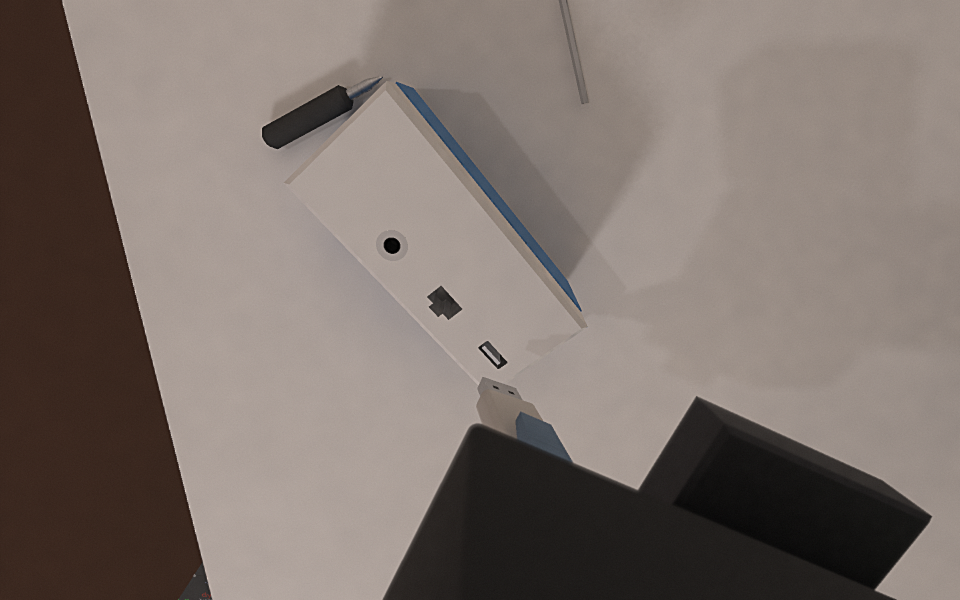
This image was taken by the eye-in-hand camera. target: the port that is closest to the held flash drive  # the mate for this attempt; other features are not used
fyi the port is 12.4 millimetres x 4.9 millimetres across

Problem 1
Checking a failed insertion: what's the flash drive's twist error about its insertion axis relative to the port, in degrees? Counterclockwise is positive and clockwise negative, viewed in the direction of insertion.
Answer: 26°

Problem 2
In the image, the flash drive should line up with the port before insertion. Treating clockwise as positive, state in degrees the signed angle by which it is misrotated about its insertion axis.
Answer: -26°

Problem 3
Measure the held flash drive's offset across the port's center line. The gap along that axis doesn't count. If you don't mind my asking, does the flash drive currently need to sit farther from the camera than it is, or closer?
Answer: farther

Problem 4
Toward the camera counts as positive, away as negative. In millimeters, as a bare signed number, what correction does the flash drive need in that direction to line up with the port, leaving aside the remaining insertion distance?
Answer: -4.8

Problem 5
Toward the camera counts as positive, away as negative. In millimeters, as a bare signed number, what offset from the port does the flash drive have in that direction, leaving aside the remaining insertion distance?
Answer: 4.8

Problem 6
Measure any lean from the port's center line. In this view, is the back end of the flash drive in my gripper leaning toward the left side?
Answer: No

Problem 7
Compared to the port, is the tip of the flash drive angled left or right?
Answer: Left.

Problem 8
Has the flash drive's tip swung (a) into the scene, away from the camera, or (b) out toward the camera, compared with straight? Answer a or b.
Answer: a

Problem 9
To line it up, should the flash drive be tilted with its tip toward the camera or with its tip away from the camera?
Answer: Tilt it 6° with its tip toward the camera.

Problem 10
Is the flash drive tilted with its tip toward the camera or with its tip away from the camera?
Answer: It's tilted 6° with its tip away from the camera.

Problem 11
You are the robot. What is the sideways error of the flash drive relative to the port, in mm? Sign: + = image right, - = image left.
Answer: +1.1 mm

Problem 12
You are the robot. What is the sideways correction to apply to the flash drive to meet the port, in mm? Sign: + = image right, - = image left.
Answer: -1.1 mm
